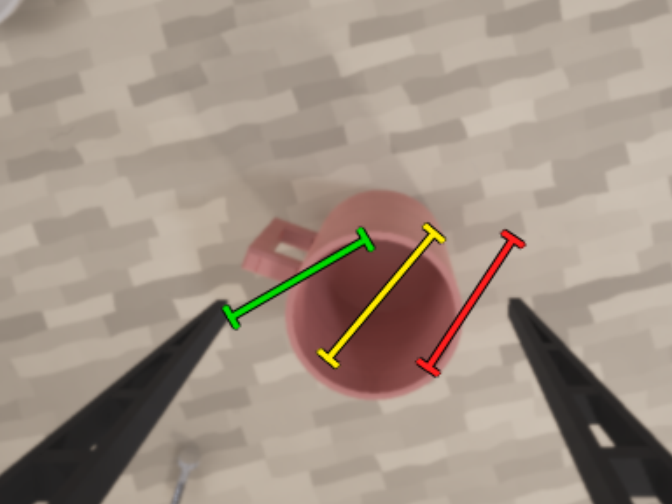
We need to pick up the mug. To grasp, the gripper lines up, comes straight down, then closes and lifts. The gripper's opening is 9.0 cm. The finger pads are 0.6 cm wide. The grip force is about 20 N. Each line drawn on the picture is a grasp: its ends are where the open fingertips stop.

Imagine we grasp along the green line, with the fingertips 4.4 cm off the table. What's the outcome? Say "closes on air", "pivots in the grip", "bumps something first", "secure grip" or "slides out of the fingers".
secure grip
